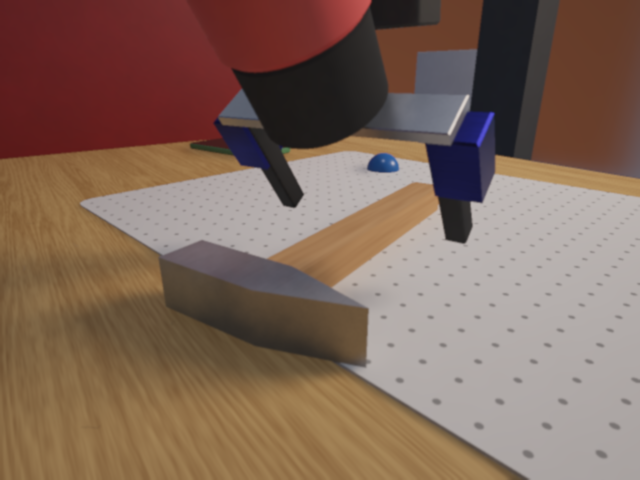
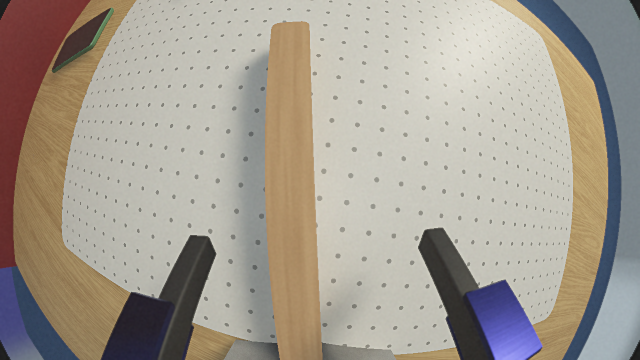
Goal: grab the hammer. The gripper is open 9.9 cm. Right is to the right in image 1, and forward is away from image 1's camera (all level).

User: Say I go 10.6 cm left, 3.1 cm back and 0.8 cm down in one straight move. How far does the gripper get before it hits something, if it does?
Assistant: About 8.6 cm
